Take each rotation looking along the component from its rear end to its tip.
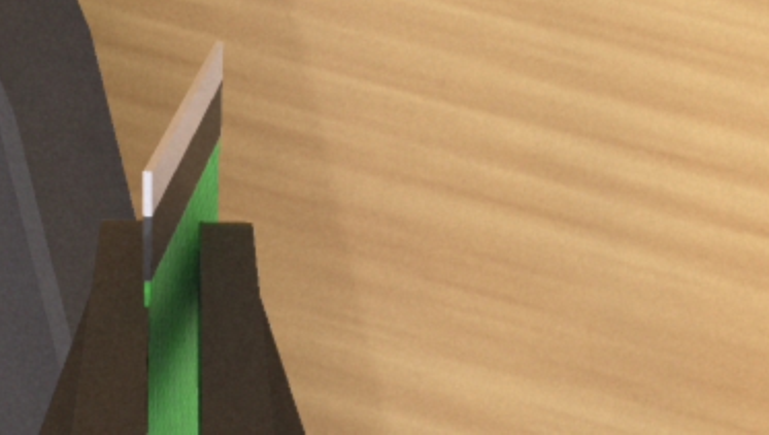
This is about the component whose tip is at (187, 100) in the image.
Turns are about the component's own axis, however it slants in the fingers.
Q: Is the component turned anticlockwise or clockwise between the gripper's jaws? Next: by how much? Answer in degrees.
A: 13° anticlockwise
